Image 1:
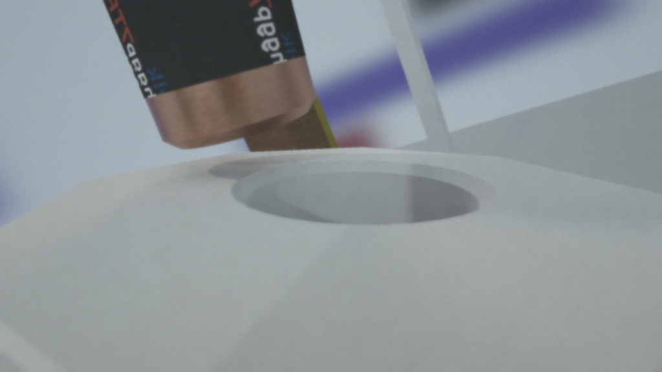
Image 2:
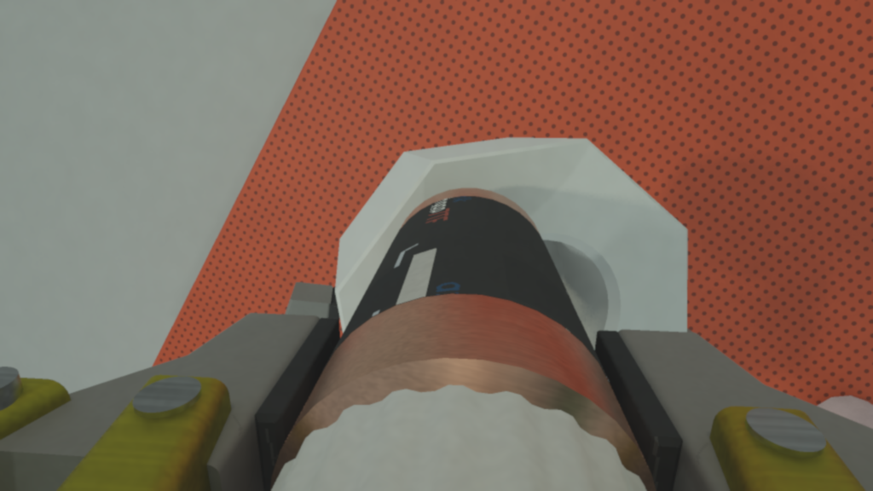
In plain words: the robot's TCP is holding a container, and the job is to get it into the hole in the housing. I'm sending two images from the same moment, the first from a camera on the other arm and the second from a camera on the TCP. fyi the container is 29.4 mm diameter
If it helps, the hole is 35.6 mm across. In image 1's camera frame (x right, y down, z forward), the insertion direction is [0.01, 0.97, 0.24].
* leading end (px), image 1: [244, 126]
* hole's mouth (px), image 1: [359, 181]
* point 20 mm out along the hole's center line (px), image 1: [361, 47]
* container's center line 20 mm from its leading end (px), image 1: [207, 14]
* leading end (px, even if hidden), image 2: [468, 259]
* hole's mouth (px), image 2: [540, 318]
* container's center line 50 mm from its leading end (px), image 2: [462, 429]
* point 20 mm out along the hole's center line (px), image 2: [581, 357]
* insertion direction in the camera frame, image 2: [-0.17, -0.22, 0.96]
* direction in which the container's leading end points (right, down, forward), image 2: [0.07, -0.31, 0.95]
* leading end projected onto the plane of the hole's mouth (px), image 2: [459, 250]
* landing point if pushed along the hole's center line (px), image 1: [247, 166]
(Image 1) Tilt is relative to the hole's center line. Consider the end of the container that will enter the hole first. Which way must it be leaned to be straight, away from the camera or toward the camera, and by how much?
Toward the camera, 5°
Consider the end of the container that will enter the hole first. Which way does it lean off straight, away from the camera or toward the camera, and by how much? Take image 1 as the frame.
Away from the camera, 5°
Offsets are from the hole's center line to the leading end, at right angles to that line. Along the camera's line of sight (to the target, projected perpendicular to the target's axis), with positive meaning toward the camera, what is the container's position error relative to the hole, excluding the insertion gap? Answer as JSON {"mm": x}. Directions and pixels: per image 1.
{"mm": -16}
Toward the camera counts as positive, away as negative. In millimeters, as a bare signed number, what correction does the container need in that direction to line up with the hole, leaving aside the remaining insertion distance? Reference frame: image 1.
16
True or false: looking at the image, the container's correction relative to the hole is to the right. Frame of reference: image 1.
True
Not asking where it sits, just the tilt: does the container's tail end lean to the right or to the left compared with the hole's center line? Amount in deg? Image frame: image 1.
left, 14°
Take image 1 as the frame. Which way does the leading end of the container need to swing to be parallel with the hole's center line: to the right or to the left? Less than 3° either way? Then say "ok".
left
